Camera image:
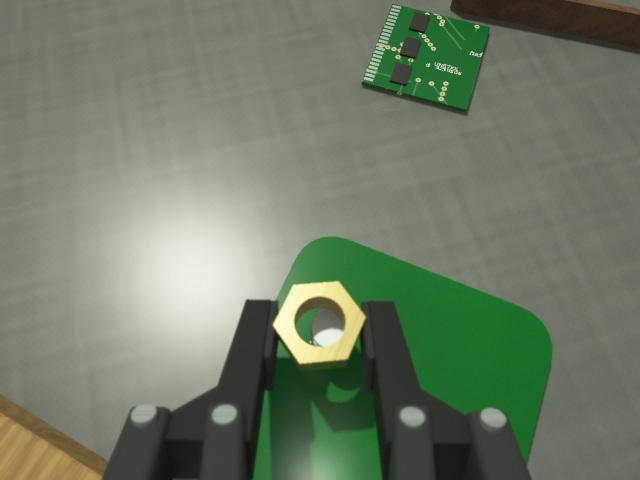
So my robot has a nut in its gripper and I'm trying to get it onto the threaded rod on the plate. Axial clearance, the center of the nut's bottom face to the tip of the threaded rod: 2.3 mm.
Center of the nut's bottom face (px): (319, 331)
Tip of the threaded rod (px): (332, 328)
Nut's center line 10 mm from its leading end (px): (319, 321)
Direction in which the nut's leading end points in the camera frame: [-0.01, 0.41, 0.91]
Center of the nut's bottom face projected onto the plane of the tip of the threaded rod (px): (319, 334)
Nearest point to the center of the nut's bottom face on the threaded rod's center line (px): (332, 325)

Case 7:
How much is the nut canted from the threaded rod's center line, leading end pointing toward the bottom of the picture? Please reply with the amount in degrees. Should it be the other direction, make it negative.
0

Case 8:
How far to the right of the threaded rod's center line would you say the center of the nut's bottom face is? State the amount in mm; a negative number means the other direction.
-3.4

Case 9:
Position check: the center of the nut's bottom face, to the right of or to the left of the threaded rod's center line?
Left

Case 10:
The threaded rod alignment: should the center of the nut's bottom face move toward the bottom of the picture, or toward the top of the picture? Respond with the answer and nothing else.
Up

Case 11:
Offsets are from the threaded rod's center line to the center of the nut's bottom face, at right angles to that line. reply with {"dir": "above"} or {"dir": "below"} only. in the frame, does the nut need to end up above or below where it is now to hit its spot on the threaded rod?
{"dir": "above"}
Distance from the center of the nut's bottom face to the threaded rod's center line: 3.8 mm
